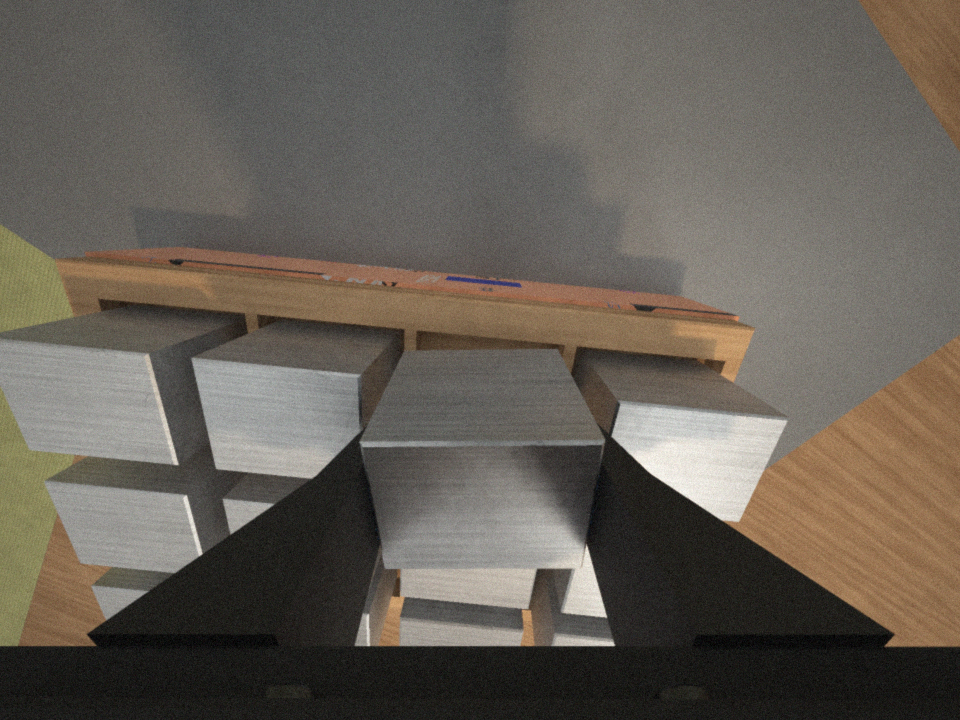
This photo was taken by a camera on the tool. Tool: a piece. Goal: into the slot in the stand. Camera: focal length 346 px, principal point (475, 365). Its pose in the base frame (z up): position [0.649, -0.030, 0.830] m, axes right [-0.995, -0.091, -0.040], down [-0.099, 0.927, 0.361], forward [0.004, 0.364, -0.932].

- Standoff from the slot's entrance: 16.0 mm
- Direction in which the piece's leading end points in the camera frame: [0.01, -0.43, 0.90]
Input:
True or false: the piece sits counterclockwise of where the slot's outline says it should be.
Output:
True.
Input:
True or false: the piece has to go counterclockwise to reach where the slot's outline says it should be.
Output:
False.
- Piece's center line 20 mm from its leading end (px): (481, 445)
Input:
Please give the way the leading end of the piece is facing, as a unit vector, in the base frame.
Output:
[0.04, -0.07, -1.00]
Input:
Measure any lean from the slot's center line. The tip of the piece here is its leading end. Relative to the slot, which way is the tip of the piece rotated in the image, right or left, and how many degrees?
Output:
Left, 2 degrees
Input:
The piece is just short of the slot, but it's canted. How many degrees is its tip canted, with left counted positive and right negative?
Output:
+2°
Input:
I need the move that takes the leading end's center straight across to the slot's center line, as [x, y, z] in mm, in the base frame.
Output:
[-1.1, 5.1, 0.0]
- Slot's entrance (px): (484, 392)
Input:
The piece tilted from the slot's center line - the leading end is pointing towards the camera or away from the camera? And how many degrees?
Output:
4 deg towards
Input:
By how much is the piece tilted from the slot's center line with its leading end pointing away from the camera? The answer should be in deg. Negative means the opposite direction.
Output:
-4
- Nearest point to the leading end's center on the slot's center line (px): (483, 416)
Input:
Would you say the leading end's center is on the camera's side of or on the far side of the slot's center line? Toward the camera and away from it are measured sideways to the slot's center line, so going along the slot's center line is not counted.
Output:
Camera's side
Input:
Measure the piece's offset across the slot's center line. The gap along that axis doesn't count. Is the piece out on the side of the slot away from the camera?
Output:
No
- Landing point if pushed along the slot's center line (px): (482, 378)
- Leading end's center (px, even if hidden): (481, 400)
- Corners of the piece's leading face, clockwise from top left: (407, 351), (554, 350), (546, 443), (417, 444)
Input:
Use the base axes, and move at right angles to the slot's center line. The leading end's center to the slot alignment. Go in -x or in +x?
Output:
-x
